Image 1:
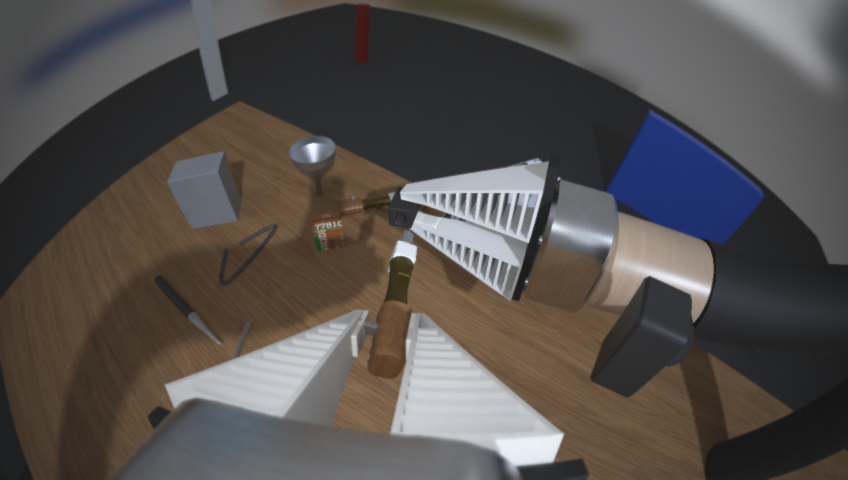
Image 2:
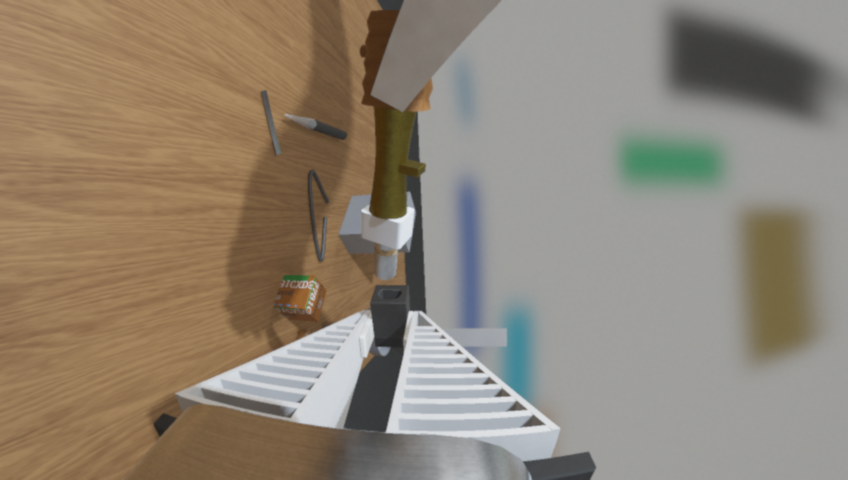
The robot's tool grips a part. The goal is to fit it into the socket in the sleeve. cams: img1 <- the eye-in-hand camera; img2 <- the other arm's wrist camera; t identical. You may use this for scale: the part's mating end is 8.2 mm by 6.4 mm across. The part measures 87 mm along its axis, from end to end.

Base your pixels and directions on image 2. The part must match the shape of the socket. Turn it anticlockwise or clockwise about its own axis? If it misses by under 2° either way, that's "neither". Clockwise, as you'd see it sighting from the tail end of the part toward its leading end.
Anticlockwise
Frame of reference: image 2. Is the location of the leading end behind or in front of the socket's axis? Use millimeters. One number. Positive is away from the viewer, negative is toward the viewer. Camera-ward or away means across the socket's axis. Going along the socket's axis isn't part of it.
-8
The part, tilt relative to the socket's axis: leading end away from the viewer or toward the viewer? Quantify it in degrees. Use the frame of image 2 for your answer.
Away, 11°
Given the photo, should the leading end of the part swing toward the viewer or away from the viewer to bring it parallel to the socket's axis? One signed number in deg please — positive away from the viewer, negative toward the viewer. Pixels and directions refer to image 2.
-11
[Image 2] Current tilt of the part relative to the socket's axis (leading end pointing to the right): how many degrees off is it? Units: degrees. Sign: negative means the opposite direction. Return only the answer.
-5
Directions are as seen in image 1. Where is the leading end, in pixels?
[406, 235]
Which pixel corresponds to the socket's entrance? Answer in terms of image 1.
[399, 218]
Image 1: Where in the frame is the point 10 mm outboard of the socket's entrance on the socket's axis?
[394, 229]
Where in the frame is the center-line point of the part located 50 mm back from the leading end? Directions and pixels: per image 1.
[396, 298]
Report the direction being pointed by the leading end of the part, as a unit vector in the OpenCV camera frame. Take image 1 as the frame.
[0.05, -0.59, 0.80]
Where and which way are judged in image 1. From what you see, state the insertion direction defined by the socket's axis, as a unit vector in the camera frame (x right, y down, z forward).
[0.23, -0.67, 0.70]
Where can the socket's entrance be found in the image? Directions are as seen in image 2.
[390, 293]
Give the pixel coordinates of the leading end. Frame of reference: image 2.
[384, 273]
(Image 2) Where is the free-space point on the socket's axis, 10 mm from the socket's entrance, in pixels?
[388, 271]
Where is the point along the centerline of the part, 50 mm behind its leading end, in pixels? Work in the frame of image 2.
[392, 139]
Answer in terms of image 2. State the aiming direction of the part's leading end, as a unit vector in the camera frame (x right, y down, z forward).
[-0.11, 0.84, 0.54]
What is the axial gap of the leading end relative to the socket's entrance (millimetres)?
14 mm
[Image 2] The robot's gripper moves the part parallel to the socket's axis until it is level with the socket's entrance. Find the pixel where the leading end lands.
[387, 304]
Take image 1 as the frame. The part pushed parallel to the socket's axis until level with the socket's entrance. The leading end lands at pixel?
[412, 220]
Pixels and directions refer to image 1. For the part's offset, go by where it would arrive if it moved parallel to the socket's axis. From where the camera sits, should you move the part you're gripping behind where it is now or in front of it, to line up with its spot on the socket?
Behind
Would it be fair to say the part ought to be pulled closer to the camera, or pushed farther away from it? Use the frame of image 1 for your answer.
pushed
